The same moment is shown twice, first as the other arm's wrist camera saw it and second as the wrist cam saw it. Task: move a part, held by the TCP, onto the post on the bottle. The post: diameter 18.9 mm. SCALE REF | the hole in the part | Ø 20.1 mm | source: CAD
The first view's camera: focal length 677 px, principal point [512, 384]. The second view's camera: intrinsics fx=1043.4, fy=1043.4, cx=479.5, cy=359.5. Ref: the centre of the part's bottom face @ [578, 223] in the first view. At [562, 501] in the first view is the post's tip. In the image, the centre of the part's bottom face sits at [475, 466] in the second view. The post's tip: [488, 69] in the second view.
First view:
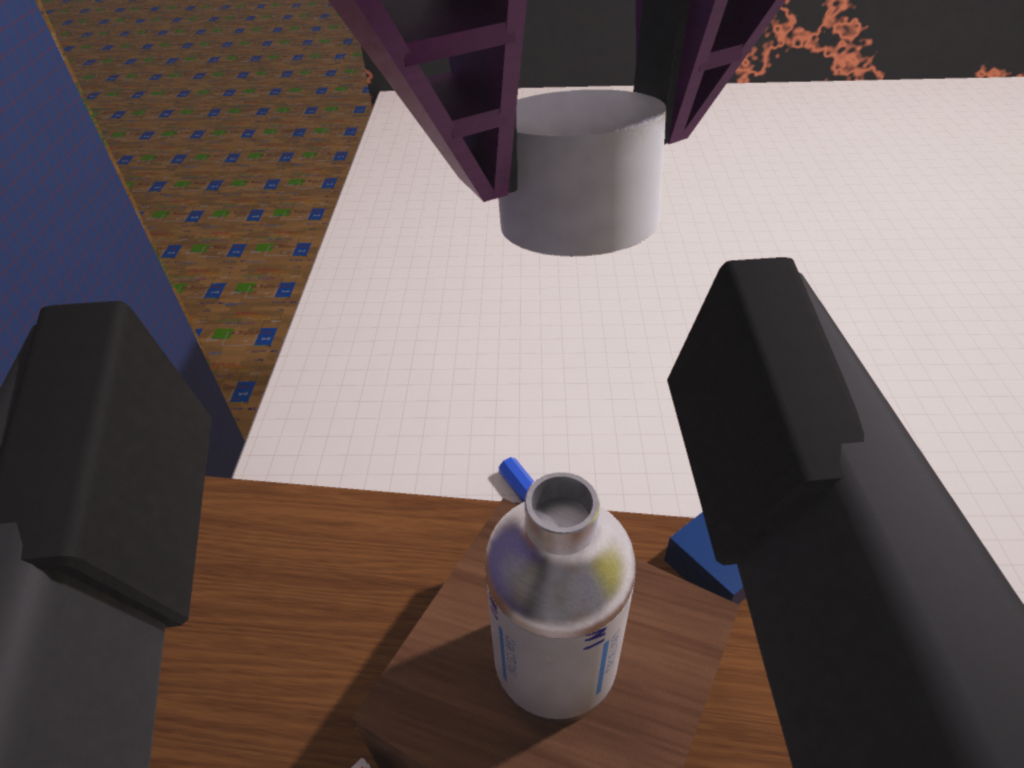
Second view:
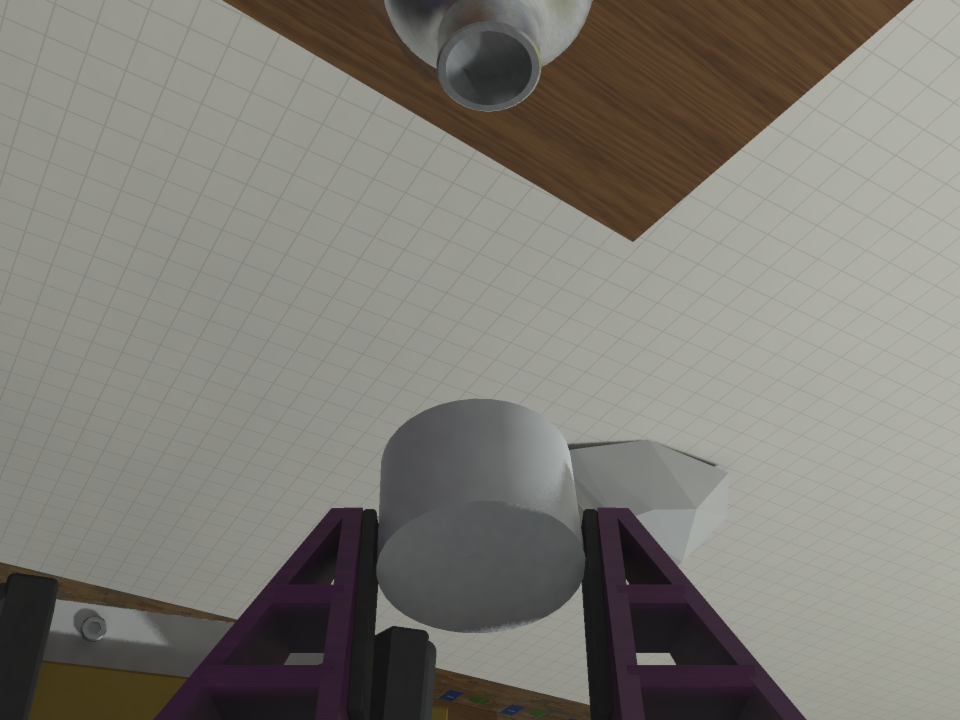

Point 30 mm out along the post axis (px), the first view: [565, 421]
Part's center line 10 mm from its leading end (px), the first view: [578, 160]
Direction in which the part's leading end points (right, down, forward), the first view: [0.07, 0.81, 0.58]
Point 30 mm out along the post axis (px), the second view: [489, 177]
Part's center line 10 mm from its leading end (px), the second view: [479, 525]
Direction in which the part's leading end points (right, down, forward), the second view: [-0.04, -0.65, 0.76]
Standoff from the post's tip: 83.0 mm
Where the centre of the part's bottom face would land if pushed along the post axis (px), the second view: [477, 90]
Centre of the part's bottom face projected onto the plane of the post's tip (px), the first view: [564, 518]
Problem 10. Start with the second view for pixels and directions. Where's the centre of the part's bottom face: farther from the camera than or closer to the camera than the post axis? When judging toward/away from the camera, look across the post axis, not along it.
Farther
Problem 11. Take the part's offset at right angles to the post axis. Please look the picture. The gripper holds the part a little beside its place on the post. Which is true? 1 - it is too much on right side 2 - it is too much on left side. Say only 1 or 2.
2
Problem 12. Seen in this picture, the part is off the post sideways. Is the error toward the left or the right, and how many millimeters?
Toward the left, 2.2 mm
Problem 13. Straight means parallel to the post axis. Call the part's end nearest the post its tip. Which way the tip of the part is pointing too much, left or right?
It points too much to the left.
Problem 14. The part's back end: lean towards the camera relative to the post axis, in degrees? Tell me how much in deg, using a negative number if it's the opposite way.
9
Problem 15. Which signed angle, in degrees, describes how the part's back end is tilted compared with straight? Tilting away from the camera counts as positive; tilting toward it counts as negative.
-9°
